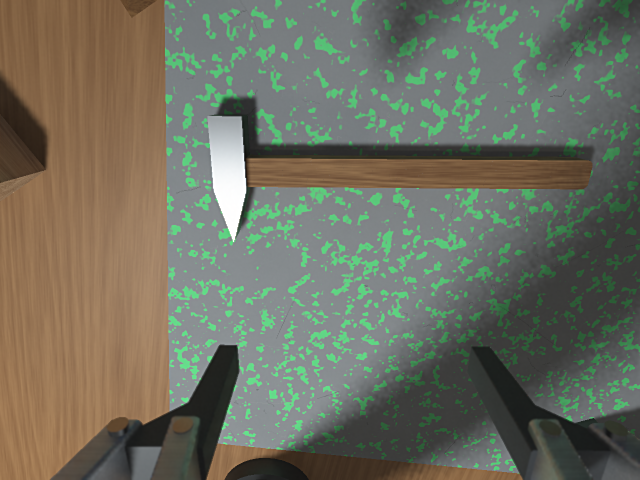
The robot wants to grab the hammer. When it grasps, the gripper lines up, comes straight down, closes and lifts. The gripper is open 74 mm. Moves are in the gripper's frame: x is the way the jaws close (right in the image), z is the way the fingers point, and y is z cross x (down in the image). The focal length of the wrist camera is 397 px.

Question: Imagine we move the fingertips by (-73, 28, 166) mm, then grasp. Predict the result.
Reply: The fingers miss it, and close on air.
